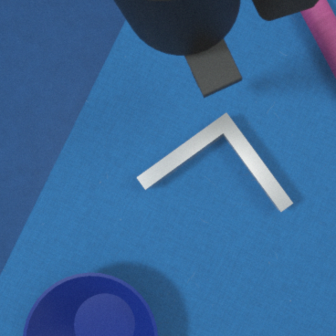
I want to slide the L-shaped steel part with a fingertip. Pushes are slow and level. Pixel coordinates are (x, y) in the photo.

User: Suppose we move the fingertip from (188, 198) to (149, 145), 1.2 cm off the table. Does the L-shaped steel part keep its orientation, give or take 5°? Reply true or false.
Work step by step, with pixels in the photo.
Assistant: In the photo, it goes mostly up.
The center of mass is at (220, 159).
The push's line passes left of the center of mass.
Pushing up, left of the center of mass, turns it clockwise.
Answer: false
